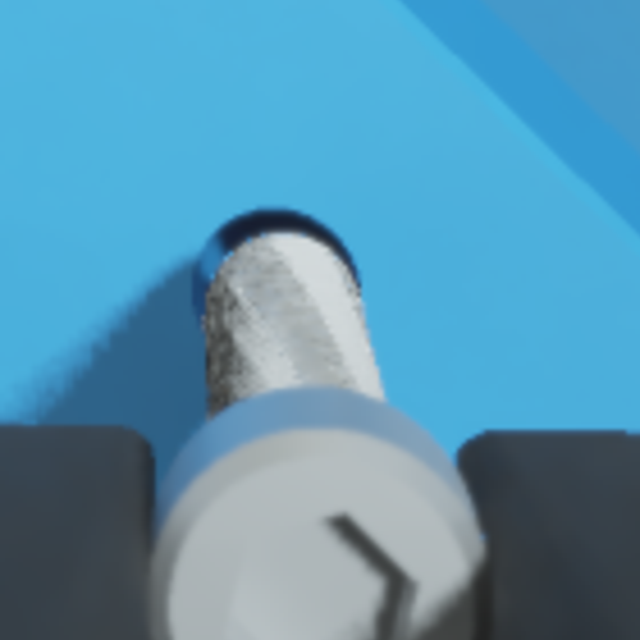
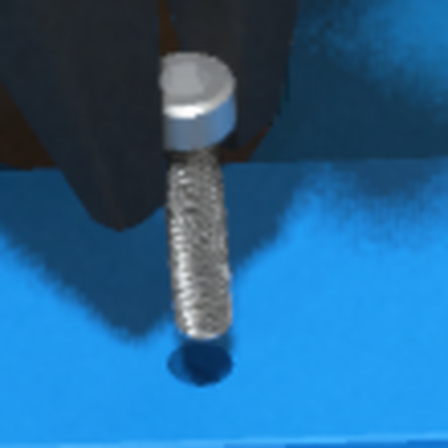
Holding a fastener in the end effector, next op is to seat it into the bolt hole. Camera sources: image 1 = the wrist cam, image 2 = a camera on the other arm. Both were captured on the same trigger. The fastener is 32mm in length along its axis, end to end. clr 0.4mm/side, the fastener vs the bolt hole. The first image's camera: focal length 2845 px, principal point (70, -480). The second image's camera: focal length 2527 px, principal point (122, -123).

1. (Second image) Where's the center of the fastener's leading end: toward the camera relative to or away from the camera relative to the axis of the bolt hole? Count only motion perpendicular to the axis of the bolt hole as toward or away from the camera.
Toward
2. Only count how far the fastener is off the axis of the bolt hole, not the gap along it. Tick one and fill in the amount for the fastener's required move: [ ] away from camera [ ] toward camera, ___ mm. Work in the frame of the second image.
Away from camera, 1.3 mm
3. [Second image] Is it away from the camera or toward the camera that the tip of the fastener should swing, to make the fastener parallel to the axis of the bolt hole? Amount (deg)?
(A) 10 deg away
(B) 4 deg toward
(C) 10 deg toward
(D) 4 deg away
B
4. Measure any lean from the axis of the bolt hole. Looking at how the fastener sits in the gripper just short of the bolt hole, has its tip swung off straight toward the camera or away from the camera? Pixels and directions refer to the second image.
Its tip has swung 4° away from the camera.
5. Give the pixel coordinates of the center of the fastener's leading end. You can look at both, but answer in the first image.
(282, 309)
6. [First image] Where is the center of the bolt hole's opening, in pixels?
(275, 292)
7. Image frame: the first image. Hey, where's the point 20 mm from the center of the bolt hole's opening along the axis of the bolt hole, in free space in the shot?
(234, 445)
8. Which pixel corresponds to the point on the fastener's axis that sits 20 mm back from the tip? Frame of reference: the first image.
(304, 474)
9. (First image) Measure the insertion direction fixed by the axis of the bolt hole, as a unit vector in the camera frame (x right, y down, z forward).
[0.14, 0.02, 0.99]
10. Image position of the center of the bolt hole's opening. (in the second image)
(200, 363)
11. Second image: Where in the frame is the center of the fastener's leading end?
(203, 320)
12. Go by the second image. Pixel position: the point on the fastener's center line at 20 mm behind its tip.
(192, 172)
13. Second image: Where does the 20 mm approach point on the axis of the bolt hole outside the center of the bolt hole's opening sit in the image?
(200, 209)
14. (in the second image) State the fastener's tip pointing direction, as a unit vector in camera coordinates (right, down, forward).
[0.08, 0.82, 0.57]
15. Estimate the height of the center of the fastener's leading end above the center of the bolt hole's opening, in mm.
6.9
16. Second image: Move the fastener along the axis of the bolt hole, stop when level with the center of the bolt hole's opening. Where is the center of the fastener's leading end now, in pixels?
(203, 372)
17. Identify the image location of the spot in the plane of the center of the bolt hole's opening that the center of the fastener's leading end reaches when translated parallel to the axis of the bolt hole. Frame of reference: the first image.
(294, 264)
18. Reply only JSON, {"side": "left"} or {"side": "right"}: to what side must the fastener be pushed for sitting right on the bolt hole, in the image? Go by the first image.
{"side": "left"}
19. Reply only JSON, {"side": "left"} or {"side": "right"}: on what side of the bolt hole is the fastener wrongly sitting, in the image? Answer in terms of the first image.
{"side": "right"}
